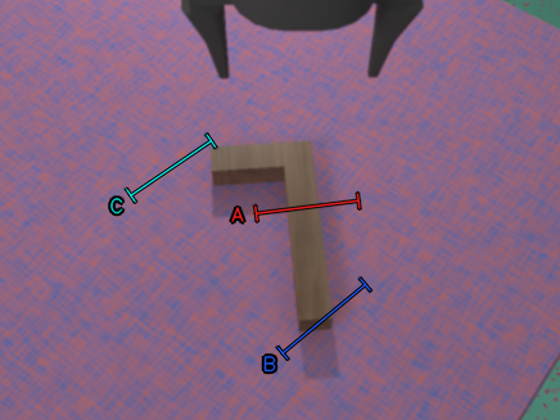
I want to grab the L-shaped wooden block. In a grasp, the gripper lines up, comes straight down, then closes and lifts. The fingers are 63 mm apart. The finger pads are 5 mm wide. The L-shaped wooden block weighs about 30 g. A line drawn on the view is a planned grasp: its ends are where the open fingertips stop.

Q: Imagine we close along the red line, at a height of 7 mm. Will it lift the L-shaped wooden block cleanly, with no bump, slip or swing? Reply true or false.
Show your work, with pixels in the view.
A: Open fingertips: (256, 213) and (358, 200)
Way in: clear.
The fingers overlap it by 9 mm from their tips.
Width at the pads: 17 mm
Once gripped, the pads press on it head-on.
Weight: about 30 g
Center of mass: (288, 212), 10 mm horizontally from the middle of where it's gripped
The pads can hold that.
Answer: true
